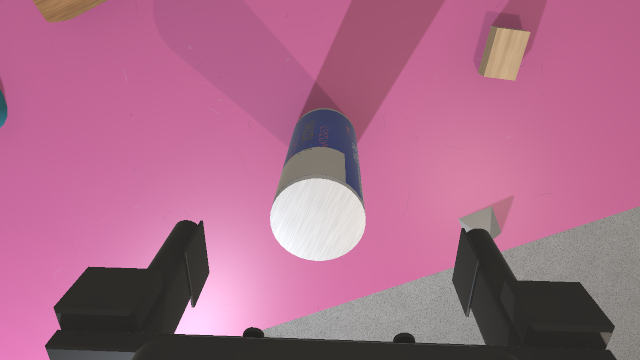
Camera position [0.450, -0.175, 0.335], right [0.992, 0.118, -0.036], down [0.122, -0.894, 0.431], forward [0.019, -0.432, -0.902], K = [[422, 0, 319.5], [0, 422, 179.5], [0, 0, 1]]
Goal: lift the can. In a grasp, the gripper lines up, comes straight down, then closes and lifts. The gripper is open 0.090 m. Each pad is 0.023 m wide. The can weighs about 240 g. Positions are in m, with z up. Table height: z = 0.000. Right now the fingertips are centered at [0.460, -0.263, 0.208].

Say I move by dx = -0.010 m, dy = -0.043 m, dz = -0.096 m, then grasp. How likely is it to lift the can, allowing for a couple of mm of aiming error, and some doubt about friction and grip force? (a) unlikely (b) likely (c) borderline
b

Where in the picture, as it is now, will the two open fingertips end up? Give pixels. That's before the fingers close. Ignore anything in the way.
[234, 213] and [381, 217]

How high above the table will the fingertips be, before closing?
0.112 m
